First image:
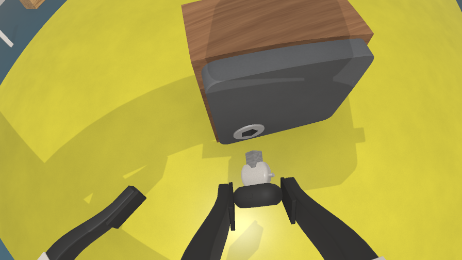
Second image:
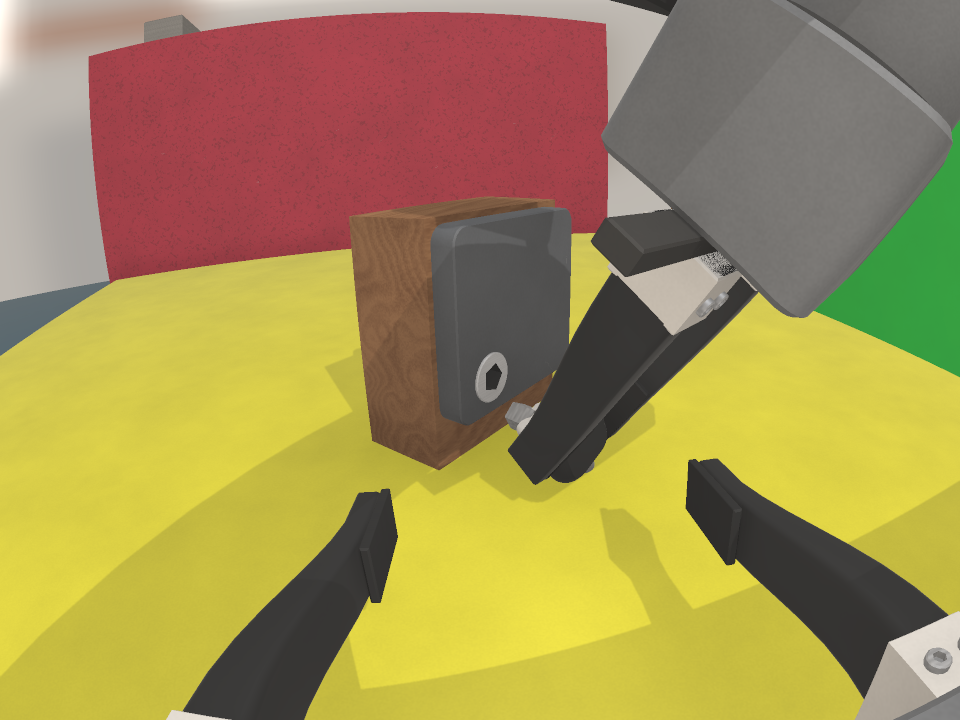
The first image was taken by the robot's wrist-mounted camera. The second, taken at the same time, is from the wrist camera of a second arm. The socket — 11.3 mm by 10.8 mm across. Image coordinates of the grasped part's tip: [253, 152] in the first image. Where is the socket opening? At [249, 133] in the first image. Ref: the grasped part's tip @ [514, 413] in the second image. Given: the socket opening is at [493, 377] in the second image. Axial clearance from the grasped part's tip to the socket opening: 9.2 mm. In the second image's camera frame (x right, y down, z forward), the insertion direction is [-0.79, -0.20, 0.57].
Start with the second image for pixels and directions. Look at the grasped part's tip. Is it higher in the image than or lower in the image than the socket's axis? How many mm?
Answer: lower, 11 mm
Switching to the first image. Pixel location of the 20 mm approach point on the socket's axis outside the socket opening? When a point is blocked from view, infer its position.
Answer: [257, 163]
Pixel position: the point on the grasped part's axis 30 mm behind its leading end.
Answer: [258, 197]
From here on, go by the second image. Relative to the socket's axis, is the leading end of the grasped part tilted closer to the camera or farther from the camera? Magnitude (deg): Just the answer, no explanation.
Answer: farther, 8 degrees
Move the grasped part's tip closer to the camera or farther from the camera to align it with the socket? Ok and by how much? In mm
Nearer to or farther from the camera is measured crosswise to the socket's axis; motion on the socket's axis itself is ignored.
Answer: closer, 8 mm
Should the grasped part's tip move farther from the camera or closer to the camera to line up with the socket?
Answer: closer
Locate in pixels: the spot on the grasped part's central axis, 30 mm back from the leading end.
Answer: [574, 440]
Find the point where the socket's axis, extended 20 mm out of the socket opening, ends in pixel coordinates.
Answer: [536, 389]
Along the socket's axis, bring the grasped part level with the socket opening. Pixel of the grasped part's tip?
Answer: [495, 407]
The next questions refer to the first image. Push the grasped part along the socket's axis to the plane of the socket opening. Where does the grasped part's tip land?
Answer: [250, 139]
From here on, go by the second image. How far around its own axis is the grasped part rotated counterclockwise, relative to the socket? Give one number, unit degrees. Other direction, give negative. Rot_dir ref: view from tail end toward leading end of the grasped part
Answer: +27
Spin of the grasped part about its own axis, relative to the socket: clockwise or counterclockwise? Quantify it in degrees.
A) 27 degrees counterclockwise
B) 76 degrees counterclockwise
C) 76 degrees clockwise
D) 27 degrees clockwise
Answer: A
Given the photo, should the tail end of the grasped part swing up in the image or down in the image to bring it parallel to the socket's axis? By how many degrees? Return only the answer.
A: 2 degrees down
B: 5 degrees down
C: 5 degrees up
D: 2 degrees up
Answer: C
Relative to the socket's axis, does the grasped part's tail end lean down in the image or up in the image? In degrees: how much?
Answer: down, 5 degrees
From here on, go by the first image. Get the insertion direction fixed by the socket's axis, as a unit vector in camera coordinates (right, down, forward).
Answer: [-0.23, -0.90, 0.37]
